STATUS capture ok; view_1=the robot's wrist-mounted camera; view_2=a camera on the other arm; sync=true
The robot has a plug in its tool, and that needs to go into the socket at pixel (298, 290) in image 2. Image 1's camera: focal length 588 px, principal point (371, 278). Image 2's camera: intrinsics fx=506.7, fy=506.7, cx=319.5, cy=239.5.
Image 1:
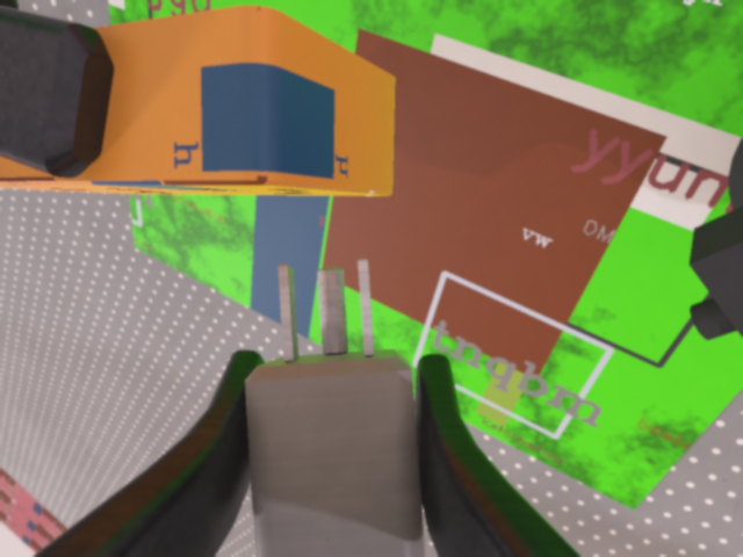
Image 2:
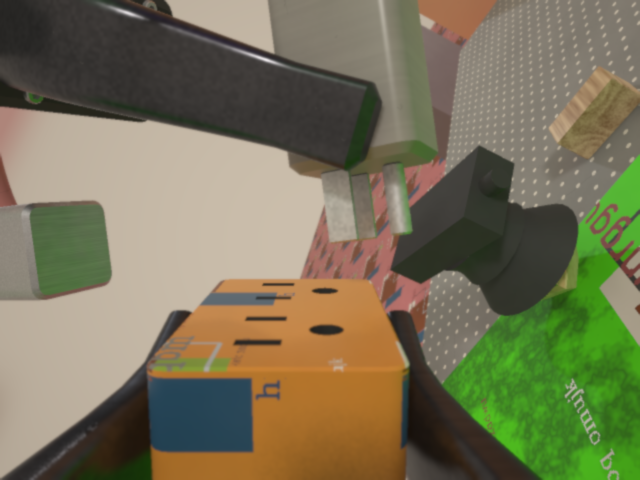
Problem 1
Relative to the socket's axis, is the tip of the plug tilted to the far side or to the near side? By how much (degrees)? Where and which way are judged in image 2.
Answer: 9° to the near side
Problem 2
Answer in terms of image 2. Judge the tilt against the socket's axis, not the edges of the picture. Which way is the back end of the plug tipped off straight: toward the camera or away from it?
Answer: The back end is tipped away from the camera.
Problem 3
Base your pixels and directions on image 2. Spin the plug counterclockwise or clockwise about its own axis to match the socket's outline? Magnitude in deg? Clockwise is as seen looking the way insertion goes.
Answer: 24° counterclockwise
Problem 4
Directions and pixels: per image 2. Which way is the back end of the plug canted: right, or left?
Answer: It's canted left.
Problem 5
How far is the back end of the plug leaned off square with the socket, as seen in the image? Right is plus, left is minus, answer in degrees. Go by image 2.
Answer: -8°
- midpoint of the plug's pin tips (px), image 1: (327, 265)
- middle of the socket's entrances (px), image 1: (270, 191)
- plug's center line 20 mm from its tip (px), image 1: (334, 382)
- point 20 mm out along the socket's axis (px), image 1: (270, 328)
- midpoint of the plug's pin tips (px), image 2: (376, 238)
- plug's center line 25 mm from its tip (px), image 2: (361, 127)
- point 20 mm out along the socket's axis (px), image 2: (298, 202)
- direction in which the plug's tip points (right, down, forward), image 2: [0.13, 0.99, -0.02]
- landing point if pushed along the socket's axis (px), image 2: (375, 290)
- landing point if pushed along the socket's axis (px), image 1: (327, 195)
